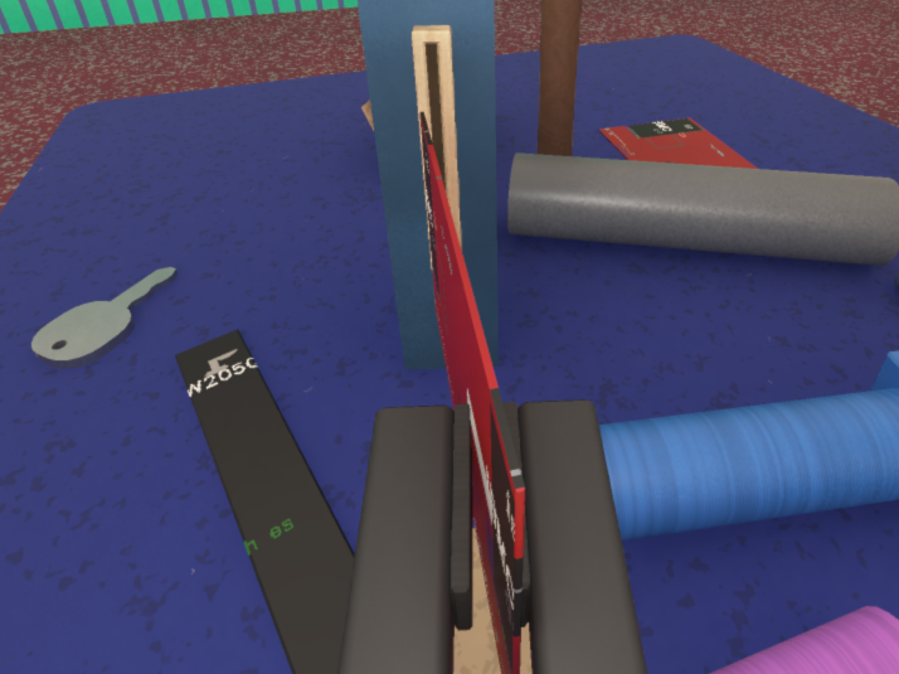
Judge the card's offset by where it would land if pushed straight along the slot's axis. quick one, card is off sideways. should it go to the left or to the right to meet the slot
to the right

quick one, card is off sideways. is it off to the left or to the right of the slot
to the left

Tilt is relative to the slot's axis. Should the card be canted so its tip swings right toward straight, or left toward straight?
Right

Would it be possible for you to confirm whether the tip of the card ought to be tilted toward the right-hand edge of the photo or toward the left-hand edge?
It ought to be tilted toward the right-hand edge.

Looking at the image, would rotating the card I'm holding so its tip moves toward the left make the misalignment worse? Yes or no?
Yes

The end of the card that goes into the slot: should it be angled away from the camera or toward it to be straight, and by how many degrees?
Toward the camera, 1.9°

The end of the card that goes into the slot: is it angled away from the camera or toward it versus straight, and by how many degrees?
Away from the camera, 1.9°

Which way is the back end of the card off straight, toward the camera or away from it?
Toward the camera, by 1.9°.

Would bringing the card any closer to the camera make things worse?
No

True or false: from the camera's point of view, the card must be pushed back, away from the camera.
False

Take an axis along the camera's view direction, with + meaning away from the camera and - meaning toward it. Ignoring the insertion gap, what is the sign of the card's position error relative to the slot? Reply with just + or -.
+
